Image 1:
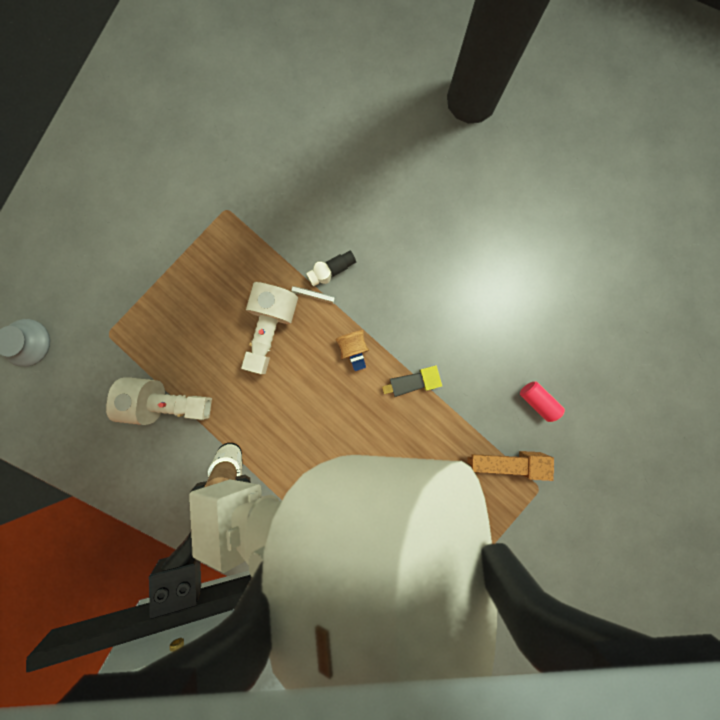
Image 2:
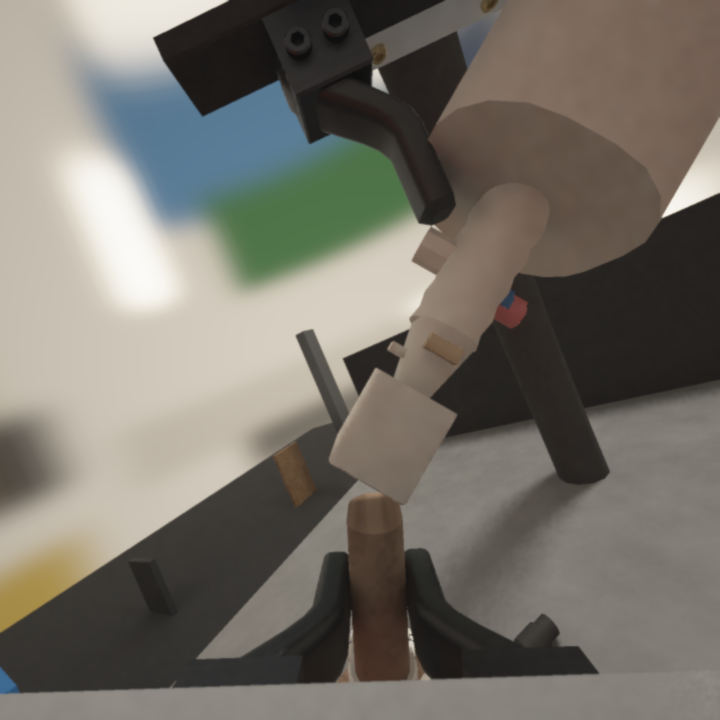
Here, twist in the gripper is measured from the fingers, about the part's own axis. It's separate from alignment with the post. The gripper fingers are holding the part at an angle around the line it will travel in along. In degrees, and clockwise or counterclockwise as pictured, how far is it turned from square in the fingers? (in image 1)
2 degrees, counterclockwise

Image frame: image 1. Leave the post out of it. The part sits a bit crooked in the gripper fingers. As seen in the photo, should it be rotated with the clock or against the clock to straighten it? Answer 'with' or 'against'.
with

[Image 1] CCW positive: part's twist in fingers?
+2°

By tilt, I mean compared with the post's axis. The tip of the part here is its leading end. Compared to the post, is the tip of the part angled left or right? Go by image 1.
Left.

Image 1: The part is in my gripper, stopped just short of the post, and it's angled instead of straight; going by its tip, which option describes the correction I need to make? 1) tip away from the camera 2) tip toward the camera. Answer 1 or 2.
2

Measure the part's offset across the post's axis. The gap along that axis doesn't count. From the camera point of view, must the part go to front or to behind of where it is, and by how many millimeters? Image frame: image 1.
To front, 2.3 mm

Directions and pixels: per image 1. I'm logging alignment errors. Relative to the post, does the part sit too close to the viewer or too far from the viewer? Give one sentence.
It sits too far from the viewer.

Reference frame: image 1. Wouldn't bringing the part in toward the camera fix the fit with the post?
Yes
